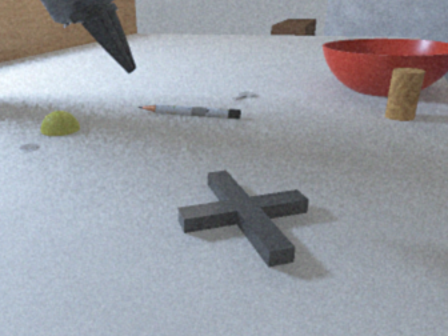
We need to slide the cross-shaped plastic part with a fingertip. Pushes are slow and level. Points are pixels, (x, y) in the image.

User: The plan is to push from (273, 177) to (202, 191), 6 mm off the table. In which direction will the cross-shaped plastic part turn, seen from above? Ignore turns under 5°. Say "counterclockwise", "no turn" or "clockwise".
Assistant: counterclockwise
